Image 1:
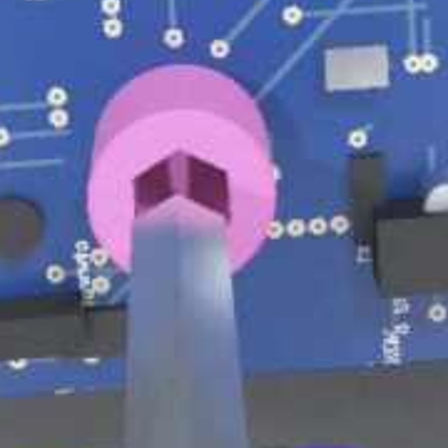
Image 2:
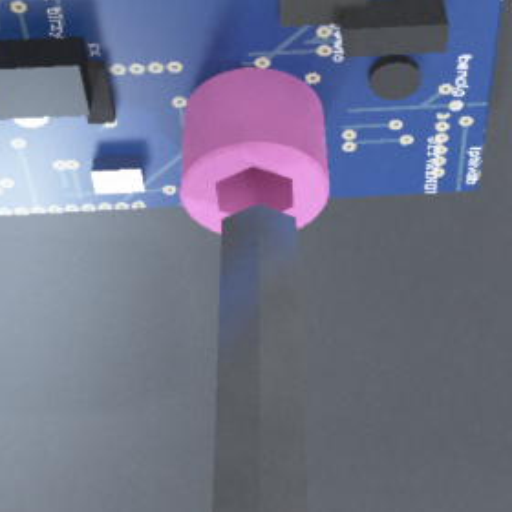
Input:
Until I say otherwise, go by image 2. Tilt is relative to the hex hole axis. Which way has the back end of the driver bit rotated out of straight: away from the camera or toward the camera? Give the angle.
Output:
Toward the camera, 3°
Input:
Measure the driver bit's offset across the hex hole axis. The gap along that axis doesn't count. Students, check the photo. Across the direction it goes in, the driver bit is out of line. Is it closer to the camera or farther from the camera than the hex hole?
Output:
Closer
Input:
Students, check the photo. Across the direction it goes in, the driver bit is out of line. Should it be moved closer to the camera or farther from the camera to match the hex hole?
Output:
Farther
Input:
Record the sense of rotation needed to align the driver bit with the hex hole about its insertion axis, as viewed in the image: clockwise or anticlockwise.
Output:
anticlockwise
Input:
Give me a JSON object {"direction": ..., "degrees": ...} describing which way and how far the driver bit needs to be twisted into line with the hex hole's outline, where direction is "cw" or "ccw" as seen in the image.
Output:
{"direction": "ccw", "degrees": 2}
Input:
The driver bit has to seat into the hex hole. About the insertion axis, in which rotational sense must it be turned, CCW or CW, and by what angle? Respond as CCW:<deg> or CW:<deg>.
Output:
CCW:2
